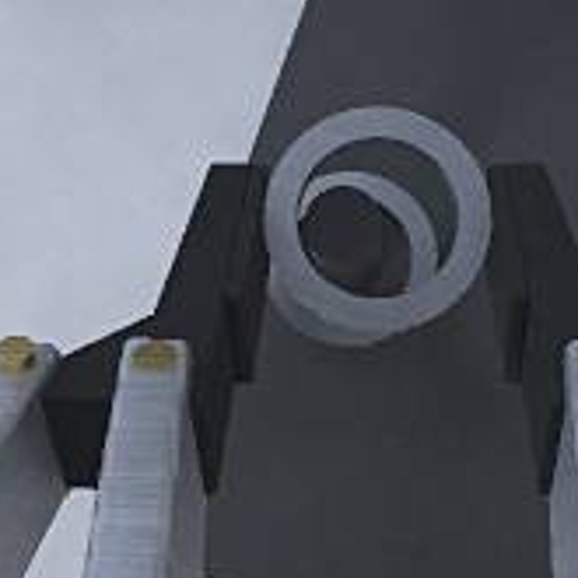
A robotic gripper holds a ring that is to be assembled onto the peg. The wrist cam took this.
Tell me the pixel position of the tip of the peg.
[343, 225]
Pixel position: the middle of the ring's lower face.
[377, 222]
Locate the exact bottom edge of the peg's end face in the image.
[342, 265]
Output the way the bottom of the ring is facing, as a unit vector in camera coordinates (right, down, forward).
[0.00, 0.22, 0.97]
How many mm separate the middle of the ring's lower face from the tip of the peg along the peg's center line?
Unclear from nearly end-on: probably 0 to 14 mm. A look from the side would settle it.
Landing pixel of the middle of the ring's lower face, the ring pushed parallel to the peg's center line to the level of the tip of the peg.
[377, 228]
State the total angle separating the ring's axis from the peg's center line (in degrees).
0
